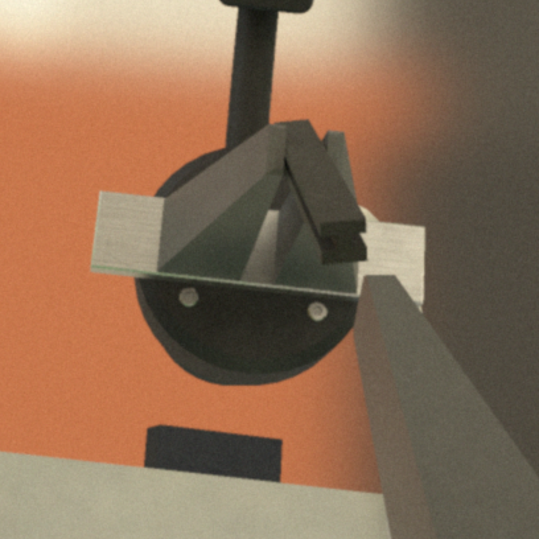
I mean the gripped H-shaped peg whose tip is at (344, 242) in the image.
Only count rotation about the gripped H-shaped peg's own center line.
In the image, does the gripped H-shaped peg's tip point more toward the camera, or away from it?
Toward
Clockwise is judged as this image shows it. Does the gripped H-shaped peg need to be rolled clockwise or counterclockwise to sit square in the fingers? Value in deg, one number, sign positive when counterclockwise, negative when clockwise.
-12
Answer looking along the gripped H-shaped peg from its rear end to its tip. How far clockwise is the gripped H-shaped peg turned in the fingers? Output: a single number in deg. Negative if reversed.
12
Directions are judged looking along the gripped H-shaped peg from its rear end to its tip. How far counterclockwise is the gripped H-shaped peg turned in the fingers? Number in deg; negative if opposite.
-12
